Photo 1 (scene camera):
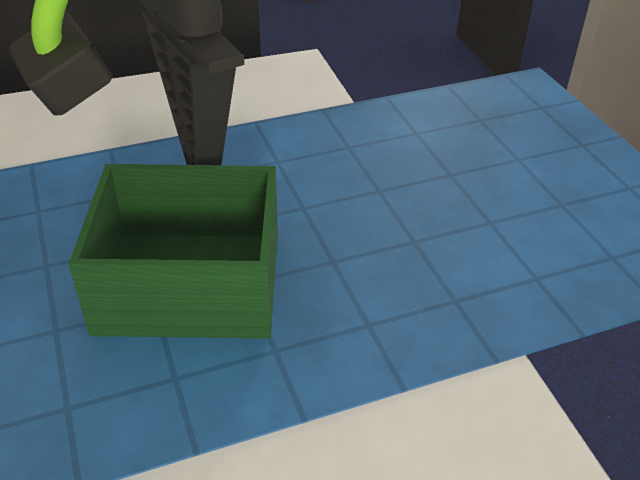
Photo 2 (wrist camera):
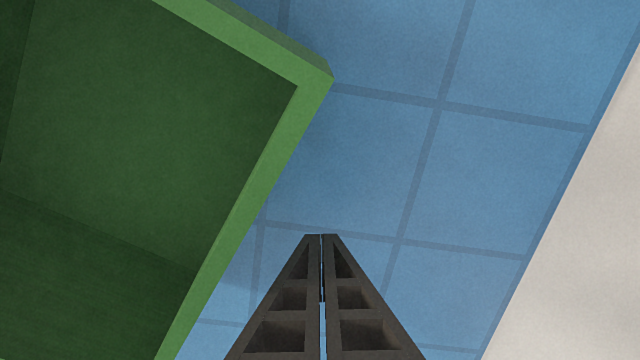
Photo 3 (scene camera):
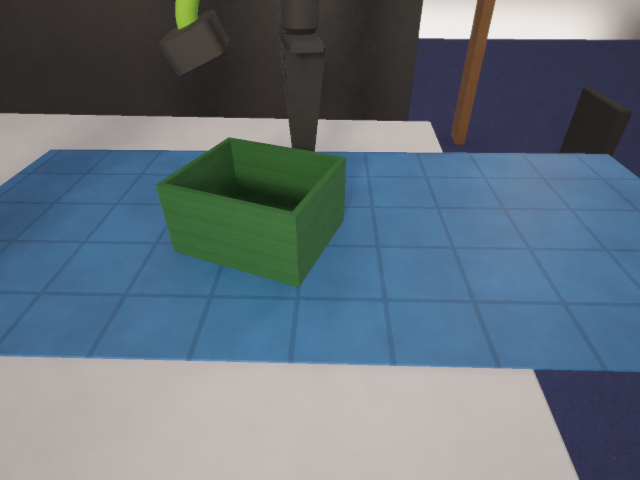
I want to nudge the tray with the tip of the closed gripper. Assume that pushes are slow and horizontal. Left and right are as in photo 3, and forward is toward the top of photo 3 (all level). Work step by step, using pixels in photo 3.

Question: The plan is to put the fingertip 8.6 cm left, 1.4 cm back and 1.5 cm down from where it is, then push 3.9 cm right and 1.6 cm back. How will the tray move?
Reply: Center of mass: [260, 210]
Path: [202, 196] to [244, 206]
Looking along the push, its line passes 2.3 cm left of the center of mass.
Pushing on the left turns it clockwise.
Answer: It slides, and turns clockwise by about 10° (seen from above).
